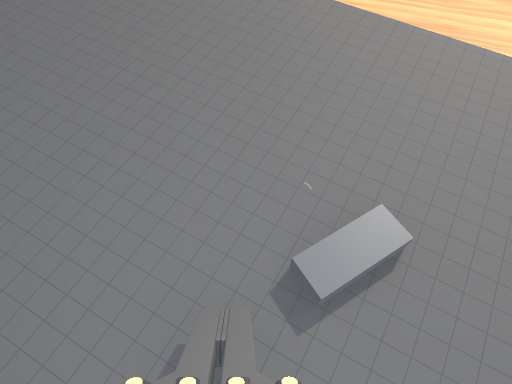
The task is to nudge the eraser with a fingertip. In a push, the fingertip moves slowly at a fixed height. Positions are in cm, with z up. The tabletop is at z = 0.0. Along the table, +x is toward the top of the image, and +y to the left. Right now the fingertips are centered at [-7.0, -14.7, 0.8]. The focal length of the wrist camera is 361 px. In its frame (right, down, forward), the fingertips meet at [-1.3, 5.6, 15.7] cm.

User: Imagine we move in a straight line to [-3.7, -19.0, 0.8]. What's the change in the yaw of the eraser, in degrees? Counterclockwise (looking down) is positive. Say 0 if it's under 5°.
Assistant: -13

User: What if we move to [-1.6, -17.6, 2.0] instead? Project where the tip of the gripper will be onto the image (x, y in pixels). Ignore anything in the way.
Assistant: [289, 201]
